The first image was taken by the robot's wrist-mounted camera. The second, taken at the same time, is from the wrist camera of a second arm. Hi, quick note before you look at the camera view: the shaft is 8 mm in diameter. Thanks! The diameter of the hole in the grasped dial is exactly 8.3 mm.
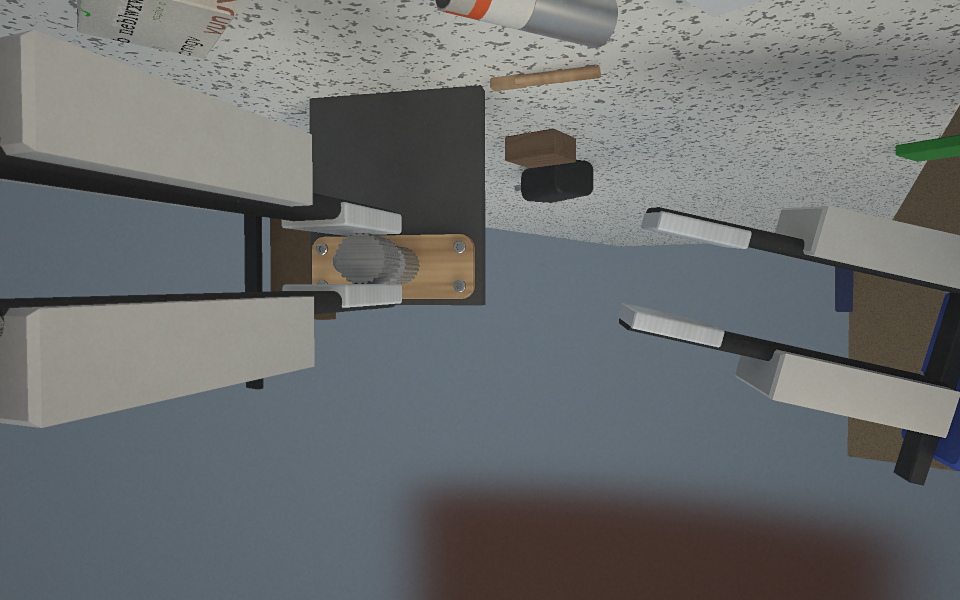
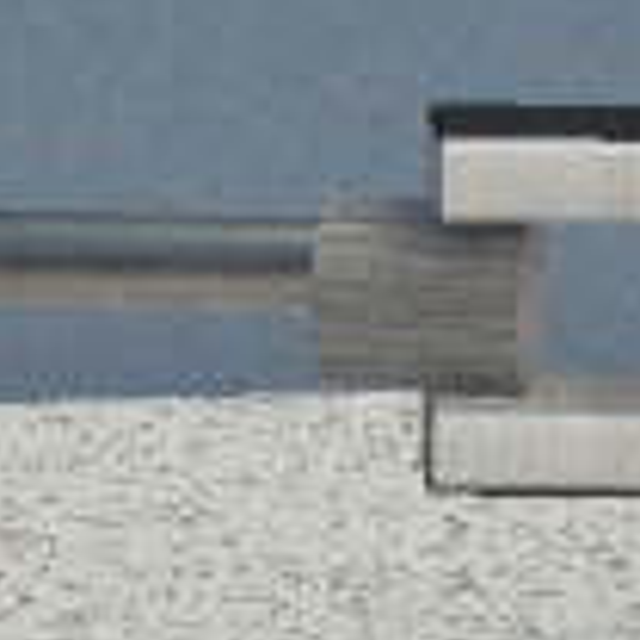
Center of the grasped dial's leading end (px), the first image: (377, 260)
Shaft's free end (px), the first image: (342, 261)
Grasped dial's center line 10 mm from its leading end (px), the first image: (367, 259)
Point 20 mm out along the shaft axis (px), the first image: (312, 259)
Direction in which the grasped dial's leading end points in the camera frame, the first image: [0.13, -0.02, 0.99]
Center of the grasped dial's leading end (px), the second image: (329, 290)
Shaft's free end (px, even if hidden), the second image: (335, 266)
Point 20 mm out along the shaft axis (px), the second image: (566, 273)
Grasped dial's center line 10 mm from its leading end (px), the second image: (448, 295)
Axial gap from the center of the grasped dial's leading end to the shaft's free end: 1.0 mm
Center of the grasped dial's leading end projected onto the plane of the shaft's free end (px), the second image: (316, 290)
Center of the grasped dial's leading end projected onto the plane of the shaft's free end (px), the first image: (379, 260)

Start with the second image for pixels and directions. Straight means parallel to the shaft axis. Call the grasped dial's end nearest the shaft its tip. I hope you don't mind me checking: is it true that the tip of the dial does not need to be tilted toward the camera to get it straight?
No

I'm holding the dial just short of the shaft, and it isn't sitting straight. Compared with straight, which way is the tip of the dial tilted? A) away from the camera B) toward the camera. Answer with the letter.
A

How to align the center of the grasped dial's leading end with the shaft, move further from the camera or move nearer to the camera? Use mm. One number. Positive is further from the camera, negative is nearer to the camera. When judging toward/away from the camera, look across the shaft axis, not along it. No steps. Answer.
12.8

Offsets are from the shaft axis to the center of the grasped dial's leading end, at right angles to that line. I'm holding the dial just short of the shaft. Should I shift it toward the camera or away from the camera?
I should shift it away from the camera.

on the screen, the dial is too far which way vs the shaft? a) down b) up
a

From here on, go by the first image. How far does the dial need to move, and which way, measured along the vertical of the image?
1.2 mm toward the bottom

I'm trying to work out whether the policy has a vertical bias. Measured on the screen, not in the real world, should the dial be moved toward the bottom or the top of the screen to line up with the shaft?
Bottom
